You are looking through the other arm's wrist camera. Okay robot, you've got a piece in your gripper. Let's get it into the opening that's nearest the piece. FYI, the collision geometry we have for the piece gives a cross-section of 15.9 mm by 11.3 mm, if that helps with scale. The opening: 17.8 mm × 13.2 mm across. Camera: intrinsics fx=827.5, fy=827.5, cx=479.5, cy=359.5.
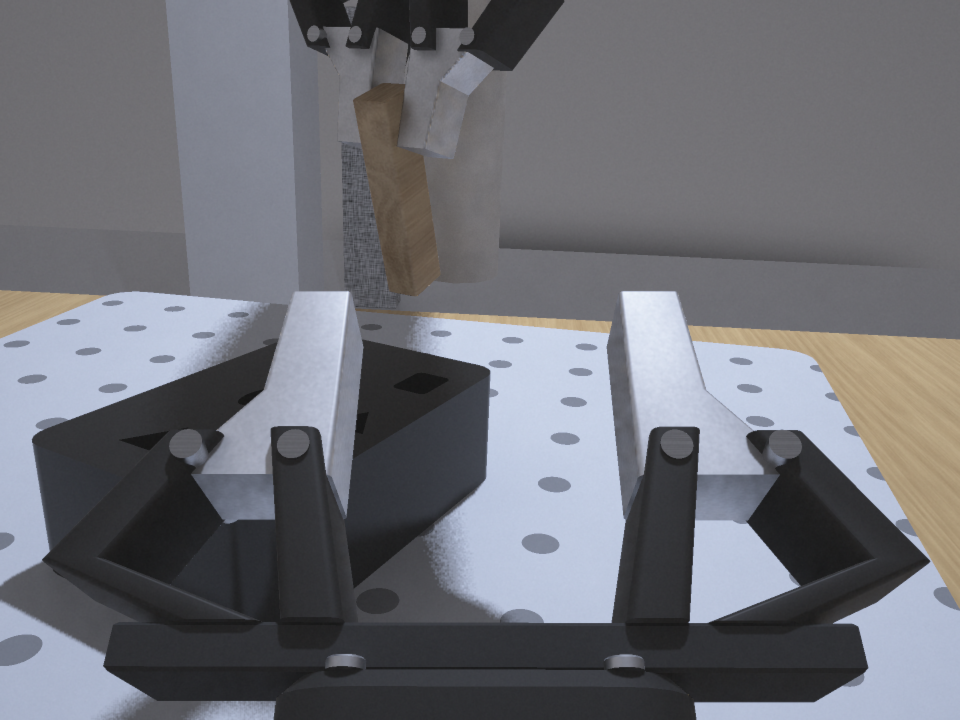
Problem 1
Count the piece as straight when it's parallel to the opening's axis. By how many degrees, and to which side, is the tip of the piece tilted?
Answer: 9° to the right

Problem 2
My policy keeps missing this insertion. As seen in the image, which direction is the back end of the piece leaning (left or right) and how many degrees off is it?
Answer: Left, 9 degrees

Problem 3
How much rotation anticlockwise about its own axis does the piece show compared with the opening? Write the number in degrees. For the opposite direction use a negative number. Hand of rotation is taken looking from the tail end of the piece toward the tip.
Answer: 0

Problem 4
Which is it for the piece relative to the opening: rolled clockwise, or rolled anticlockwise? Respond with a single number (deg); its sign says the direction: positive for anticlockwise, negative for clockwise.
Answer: 0

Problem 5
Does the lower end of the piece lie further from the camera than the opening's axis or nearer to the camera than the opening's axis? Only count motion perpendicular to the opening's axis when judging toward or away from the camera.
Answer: Nearer

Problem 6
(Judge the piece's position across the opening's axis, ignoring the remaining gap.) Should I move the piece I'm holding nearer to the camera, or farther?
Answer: I should move it farther.

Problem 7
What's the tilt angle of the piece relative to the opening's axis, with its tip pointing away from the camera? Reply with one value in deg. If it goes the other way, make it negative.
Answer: 15

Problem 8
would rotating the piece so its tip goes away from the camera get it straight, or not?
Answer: no

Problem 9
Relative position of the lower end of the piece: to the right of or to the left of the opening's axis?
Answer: Left

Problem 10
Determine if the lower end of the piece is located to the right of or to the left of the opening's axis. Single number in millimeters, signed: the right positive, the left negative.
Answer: -2

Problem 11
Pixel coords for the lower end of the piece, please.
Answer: (415, 282)

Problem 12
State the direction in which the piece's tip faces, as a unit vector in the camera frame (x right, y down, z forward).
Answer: [0.10, 0.82, 0.57]

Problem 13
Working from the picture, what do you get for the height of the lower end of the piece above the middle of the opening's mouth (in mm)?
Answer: 36 mm

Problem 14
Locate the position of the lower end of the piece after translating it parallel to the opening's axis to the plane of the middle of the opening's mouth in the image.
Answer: (414, 386)

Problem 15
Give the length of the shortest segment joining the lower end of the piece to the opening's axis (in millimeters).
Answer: 4 mm
